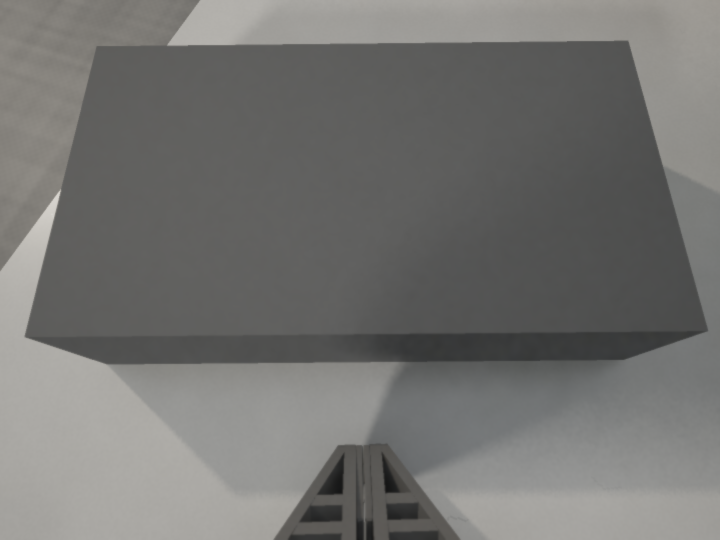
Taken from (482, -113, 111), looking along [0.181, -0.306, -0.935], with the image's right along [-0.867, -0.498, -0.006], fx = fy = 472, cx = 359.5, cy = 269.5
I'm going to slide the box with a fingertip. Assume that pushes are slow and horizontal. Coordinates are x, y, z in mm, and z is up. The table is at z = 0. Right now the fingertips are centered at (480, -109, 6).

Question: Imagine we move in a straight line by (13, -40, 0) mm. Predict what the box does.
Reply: It slides, and turns counterclockwise by about 5° (seen from above).

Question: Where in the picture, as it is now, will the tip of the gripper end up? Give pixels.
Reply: (398, 282)

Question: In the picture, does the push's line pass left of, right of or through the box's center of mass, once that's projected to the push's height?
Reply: Right of it
